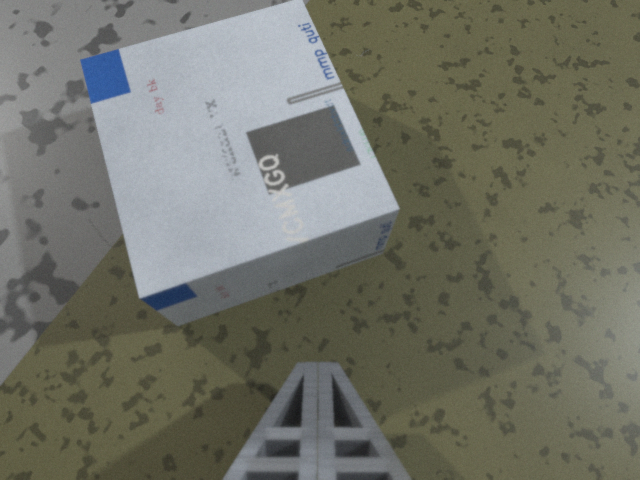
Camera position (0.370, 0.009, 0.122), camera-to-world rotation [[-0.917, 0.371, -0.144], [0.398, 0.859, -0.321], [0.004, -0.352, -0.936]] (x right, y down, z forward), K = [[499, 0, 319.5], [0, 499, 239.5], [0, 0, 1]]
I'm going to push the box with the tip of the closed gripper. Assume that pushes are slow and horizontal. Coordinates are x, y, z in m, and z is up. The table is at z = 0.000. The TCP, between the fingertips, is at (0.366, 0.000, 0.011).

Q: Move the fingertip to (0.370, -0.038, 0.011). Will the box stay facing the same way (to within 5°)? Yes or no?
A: No

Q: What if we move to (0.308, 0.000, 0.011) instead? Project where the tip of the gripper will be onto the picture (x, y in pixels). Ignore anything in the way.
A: (549, 279)
